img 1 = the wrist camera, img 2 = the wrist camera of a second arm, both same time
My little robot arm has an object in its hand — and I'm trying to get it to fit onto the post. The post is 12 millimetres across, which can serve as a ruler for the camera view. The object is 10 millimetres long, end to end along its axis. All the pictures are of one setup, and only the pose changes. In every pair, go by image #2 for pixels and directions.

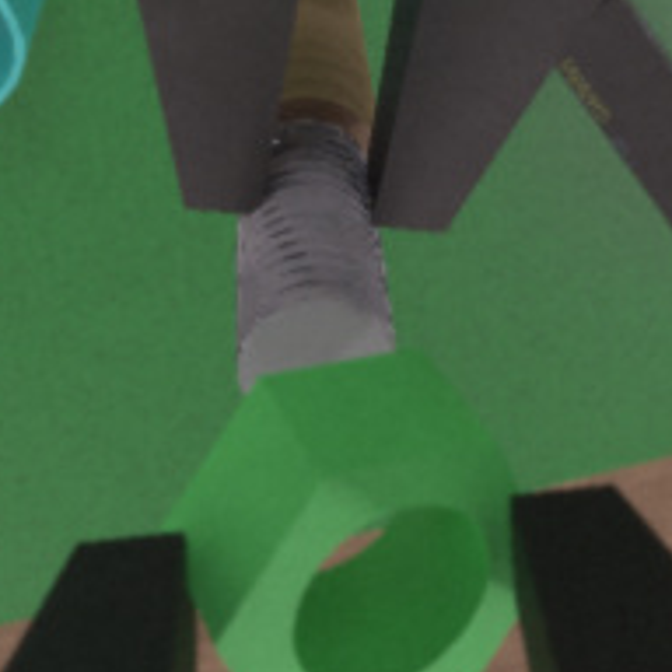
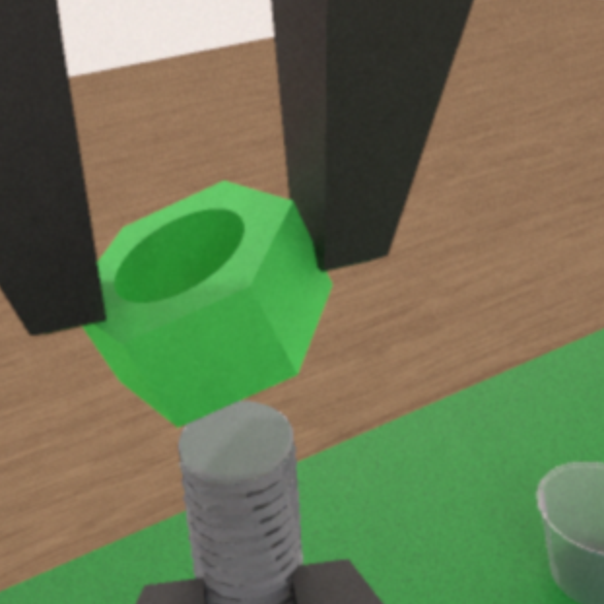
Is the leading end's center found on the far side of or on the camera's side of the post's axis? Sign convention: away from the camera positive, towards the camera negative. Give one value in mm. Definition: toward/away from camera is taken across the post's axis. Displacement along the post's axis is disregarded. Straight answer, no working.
0

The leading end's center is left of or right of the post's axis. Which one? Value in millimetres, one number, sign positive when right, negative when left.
0

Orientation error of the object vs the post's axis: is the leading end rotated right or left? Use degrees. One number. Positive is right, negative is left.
+20

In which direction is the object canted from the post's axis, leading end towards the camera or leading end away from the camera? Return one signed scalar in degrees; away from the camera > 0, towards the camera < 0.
+4
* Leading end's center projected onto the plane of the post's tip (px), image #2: [236, 435]

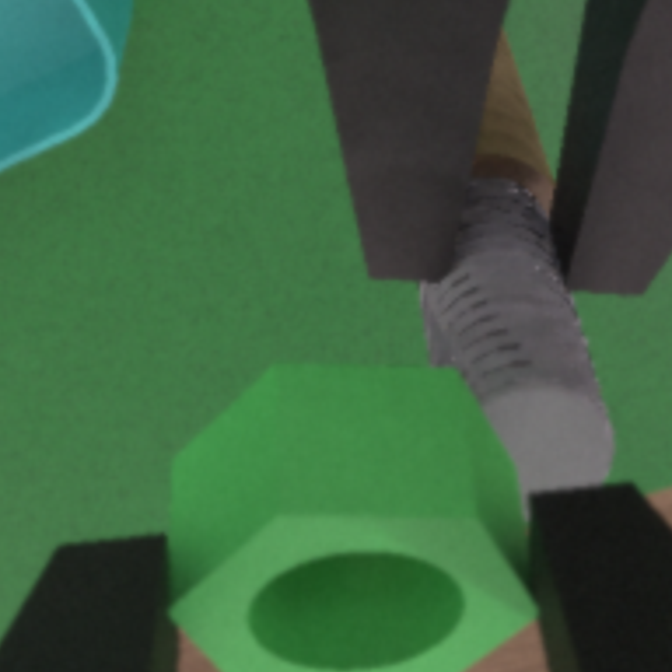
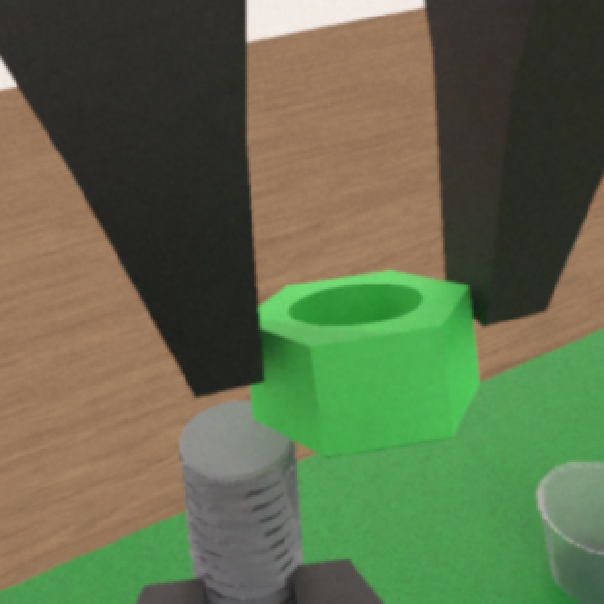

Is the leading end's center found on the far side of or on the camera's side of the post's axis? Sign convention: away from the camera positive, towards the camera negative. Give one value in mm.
-1

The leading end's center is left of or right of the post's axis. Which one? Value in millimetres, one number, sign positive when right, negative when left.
+13

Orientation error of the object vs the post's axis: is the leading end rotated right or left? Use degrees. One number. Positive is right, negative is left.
+4

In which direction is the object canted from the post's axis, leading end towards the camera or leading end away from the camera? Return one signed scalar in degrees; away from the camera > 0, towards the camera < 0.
-15
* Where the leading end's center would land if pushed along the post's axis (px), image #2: [368, 435]

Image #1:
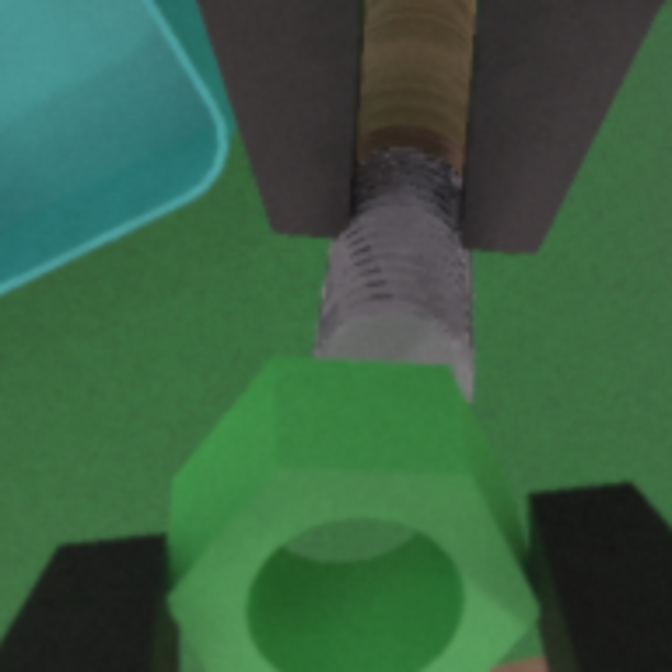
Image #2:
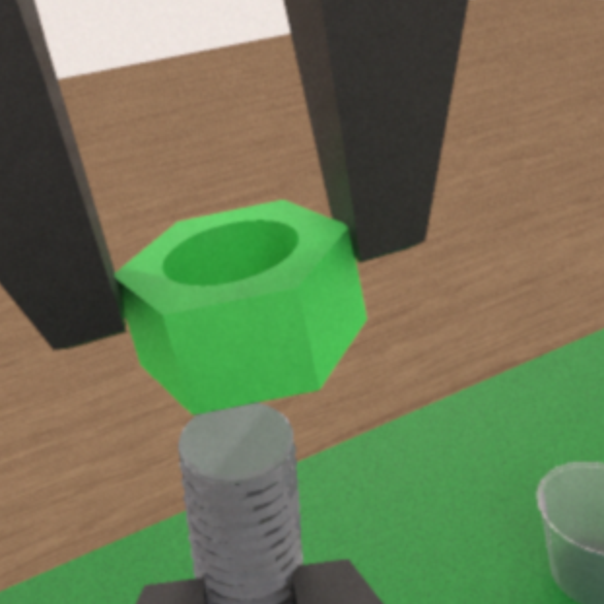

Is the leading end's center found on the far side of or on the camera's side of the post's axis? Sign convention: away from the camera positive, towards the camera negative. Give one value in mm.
+1

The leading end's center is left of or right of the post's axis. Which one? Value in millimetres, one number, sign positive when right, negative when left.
+3

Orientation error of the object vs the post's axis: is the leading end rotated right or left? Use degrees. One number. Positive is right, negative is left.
+8

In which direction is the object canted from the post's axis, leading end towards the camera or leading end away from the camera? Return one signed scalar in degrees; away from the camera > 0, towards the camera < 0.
-3
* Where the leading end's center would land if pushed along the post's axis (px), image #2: [260, 429]
